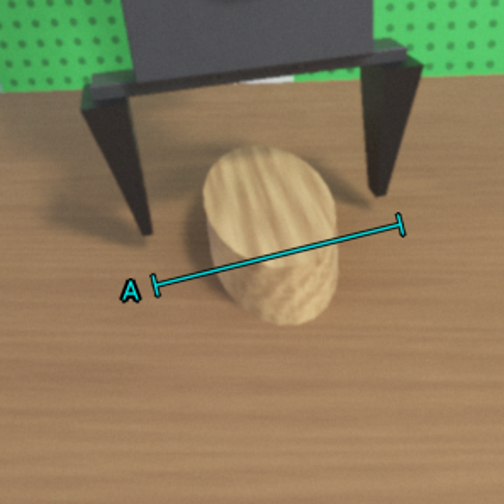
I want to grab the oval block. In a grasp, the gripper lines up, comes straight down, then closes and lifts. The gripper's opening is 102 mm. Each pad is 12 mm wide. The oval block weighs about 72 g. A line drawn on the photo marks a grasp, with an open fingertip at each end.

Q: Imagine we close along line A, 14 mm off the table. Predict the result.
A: It's held firmly, and lifts cleanly.
